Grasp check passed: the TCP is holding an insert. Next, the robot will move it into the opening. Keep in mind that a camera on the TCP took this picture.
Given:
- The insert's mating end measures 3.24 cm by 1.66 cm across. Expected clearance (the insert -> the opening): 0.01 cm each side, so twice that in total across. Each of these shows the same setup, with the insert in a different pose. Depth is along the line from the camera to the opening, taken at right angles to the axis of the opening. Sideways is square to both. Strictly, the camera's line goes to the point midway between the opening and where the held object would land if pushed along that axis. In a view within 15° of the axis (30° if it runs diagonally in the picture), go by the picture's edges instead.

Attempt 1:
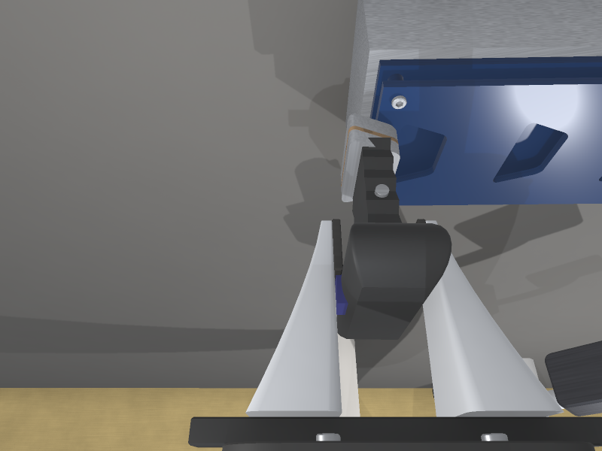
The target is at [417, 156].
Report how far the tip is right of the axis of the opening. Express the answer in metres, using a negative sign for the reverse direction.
-0.0165

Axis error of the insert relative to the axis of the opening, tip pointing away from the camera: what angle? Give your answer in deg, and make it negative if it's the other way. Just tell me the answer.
+1

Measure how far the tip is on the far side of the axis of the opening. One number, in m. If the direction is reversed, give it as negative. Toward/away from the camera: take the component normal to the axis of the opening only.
-0.0109

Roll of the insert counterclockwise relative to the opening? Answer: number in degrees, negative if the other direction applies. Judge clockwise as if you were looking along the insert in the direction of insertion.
-1
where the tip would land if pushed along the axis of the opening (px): [367, 145]

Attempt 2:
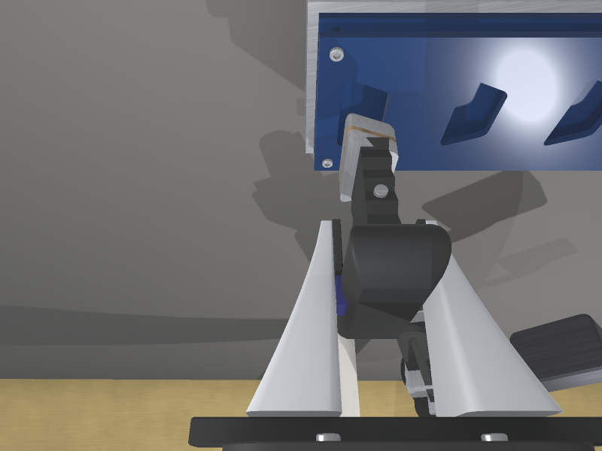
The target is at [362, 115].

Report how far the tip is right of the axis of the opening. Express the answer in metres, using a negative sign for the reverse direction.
0.0000

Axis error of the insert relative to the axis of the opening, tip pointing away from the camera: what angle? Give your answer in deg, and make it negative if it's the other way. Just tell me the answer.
0

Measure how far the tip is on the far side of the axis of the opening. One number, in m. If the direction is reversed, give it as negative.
0.0000

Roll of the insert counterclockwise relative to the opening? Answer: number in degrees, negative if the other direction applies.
0
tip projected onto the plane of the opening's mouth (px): [362, 115]

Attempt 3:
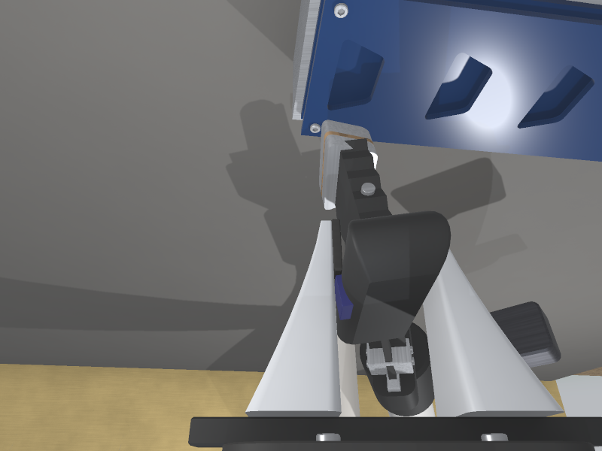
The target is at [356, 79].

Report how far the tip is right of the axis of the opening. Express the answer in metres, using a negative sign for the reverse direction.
-0.0070

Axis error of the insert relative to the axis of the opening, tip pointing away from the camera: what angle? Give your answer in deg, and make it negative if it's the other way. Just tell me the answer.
+3

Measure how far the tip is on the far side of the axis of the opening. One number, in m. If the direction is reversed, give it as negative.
+0.0057

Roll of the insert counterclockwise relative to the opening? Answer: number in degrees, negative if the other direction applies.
+7
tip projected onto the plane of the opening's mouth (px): [338, 93]

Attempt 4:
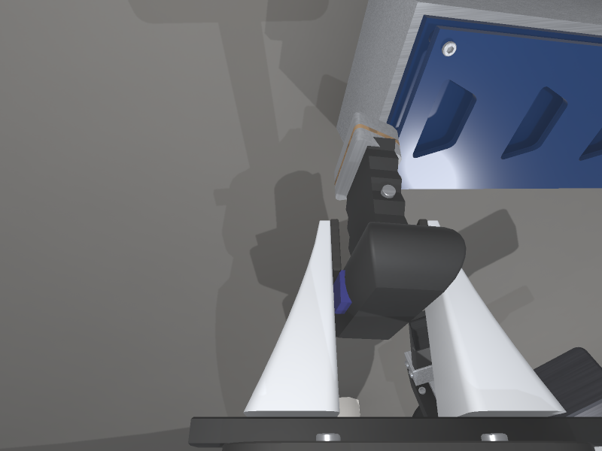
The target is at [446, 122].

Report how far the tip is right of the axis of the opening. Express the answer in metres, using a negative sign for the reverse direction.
-0.0273

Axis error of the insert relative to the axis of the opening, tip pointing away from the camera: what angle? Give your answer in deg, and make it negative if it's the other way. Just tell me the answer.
-4

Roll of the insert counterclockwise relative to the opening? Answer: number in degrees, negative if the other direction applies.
+3
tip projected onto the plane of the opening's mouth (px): [359, 134]

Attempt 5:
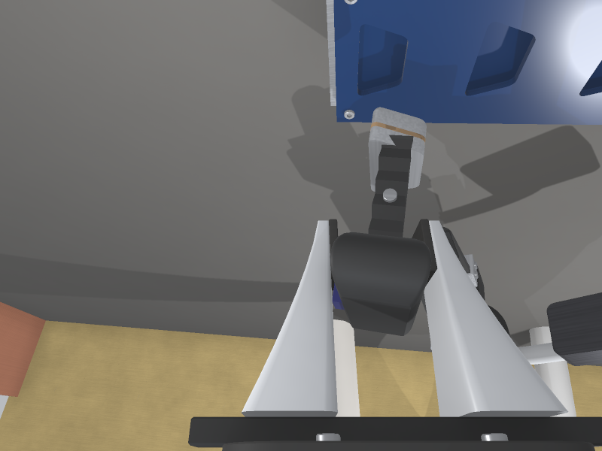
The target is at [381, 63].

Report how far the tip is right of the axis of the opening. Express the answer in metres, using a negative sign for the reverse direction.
+0.0060

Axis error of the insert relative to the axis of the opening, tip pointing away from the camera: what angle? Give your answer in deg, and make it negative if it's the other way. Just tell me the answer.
-3

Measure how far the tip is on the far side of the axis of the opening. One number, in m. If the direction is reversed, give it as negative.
+0.0045

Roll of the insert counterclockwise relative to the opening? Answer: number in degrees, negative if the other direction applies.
+4
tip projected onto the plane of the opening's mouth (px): [398, 71]

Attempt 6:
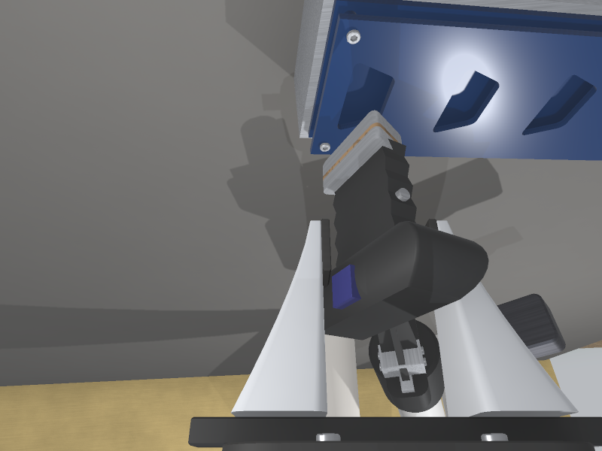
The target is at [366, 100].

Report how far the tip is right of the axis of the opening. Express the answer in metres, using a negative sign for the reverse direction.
-0.0040

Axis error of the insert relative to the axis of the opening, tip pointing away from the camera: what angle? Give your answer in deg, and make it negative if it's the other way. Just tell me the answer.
+2

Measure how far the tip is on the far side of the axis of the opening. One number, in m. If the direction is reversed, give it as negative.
-0.0020

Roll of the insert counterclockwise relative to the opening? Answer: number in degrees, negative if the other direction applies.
-21
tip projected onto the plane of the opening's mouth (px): [355, 98]

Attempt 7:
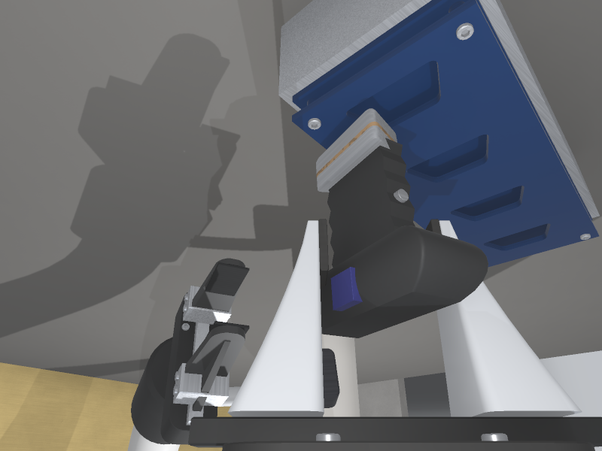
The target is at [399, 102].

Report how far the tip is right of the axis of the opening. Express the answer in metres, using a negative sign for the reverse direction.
-0.0150

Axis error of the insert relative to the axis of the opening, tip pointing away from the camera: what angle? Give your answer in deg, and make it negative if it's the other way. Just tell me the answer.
-3

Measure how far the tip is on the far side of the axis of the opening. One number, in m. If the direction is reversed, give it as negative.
+0.0094

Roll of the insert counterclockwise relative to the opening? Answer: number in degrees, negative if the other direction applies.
+18
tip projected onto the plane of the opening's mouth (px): [357, 130]
